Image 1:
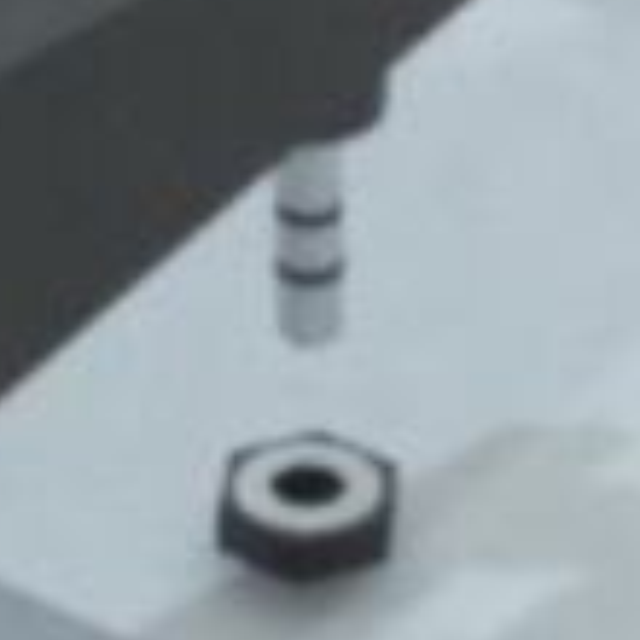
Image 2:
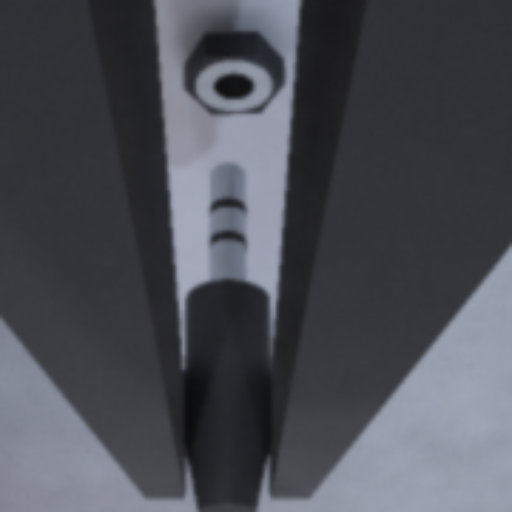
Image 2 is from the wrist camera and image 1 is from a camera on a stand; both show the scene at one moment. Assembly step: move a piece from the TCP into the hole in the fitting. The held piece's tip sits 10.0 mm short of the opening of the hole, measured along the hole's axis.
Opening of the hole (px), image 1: (308, 486)
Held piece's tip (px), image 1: (309, 335)
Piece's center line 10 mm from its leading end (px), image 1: (308, 171)
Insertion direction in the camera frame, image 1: [-0.08, 0.84, 0.54]
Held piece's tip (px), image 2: (228, 170)
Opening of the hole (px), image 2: (234, 86)
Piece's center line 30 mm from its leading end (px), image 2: (227, 463)
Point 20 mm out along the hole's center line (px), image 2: (234, 267)
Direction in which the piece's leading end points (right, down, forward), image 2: [0.00, -0.95, 0.30]
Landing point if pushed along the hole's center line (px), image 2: (228, 81)
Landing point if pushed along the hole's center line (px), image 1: (307, 496)
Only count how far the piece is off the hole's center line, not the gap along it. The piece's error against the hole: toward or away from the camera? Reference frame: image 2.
Toward
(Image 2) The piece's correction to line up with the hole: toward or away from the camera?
Away
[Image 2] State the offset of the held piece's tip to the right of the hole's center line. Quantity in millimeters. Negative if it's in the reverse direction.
-1
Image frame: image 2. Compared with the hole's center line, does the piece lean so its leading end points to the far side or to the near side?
Far side
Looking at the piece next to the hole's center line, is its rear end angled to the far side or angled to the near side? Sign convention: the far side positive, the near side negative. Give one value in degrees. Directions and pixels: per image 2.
-1.6
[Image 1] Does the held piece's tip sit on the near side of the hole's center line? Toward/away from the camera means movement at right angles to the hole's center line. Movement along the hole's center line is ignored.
Yes
